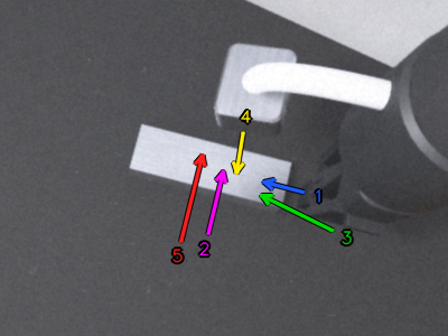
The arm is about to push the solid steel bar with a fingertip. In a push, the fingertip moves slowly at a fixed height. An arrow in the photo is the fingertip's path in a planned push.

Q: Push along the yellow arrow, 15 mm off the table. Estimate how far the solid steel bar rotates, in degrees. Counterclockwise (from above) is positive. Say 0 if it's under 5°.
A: -22
